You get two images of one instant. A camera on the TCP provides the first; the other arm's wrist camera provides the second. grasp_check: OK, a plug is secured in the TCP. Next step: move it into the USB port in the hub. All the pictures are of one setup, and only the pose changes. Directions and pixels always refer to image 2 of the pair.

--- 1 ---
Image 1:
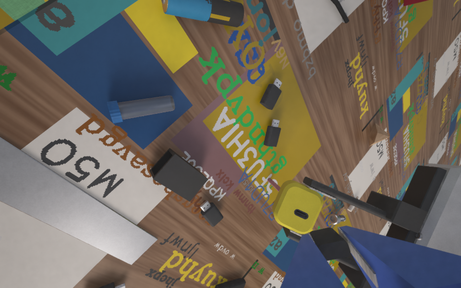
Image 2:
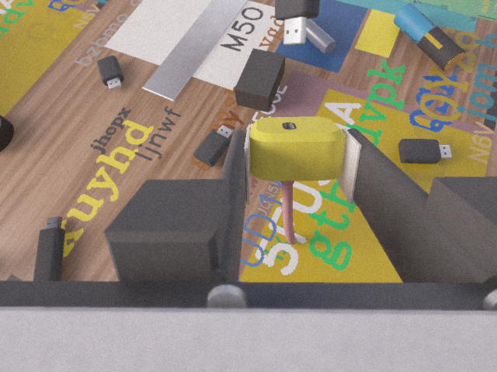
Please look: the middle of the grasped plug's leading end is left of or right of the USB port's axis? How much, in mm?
right, 0.7 mm

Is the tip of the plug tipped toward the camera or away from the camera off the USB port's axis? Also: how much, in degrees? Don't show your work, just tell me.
toward, 3.7 degrees

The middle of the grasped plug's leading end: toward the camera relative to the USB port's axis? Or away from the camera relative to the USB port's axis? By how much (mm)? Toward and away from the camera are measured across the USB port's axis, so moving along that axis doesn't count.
toward, 3.8 mm
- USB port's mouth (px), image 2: (289, 125)
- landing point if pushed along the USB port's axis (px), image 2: (291, 128)
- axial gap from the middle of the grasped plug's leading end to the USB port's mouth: 26.4 mm

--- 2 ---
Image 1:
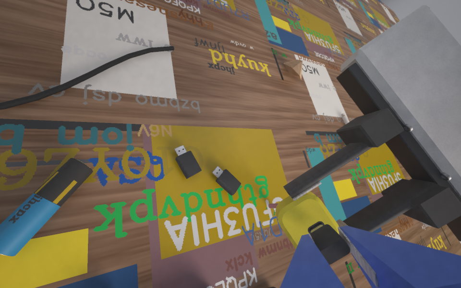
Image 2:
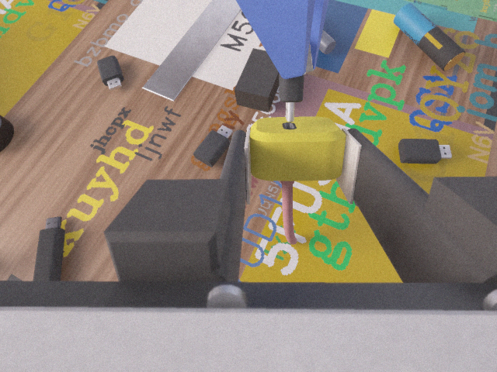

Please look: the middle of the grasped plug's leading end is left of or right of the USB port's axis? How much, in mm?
right, 0.1 mm

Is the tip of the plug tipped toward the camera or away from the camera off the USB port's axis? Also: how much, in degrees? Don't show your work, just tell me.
away, 0.4 degrees

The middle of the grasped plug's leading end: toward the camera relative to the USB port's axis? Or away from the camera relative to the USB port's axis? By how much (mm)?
away, 0.1 mm
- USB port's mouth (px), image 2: (289, 125)
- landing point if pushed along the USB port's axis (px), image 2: (289, 125)
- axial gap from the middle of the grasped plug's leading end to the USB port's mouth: 2.3 mm
